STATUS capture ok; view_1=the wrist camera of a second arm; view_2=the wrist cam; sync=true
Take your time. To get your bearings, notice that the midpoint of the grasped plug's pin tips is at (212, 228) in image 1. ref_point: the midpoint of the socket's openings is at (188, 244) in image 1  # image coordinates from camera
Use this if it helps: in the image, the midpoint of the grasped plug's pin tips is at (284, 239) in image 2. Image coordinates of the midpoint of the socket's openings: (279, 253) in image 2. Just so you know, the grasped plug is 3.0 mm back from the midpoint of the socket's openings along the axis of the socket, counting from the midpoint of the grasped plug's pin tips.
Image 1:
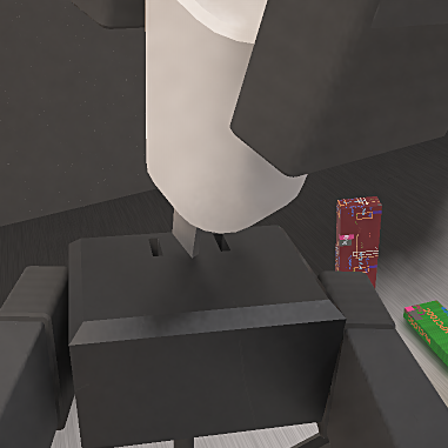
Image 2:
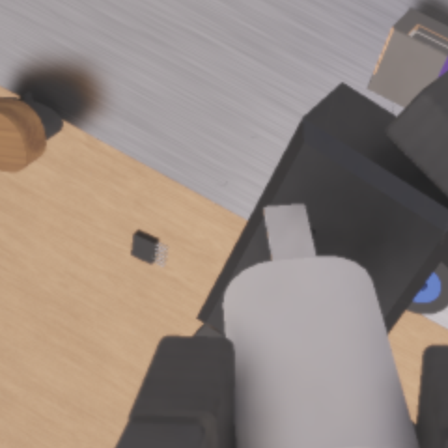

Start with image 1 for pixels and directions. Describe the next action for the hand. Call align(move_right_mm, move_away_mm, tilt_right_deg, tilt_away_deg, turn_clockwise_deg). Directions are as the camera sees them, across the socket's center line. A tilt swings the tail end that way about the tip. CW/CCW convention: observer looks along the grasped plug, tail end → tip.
align(-4.4, -1.2, -4, 29, 26)
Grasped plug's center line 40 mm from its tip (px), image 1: (247, 51)
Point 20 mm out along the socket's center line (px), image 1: (192, 141)
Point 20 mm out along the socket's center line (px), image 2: (236, 306)
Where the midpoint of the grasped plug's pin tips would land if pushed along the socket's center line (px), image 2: (289, 232)
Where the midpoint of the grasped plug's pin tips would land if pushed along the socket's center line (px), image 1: (212, 242)

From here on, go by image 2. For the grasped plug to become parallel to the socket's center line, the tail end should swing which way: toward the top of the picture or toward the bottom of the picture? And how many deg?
Up, 15°

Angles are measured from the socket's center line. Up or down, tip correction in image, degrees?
Down 15°
